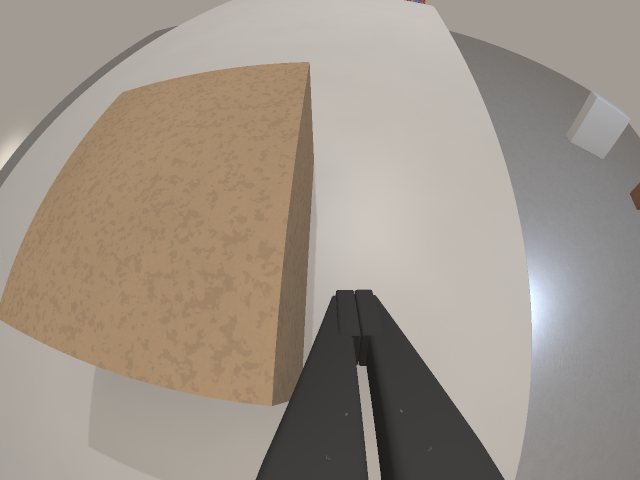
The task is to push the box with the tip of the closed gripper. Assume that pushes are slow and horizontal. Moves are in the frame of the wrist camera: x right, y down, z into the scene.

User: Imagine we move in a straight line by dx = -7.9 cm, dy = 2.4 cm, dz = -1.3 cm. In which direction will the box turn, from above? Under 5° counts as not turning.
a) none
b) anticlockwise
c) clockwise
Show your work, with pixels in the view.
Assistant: The push goes from [353, 305] to [148, 362].
In the view, it goes mostly left.
The center of mass is at [177, 214]. Projected to the push's height, it's at [193, 237].
The push's line passes below the center of mass.
Pushing left, below the center of mass, turns it clockwise.
Answer: c

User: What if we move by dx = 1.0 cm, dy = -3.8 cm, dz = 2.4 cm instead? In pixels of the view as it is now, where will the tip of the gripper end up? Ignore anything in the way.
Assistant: [368, 207]

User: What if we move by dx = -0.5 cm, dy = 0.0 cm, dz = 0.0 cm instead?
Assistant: [339, 305]
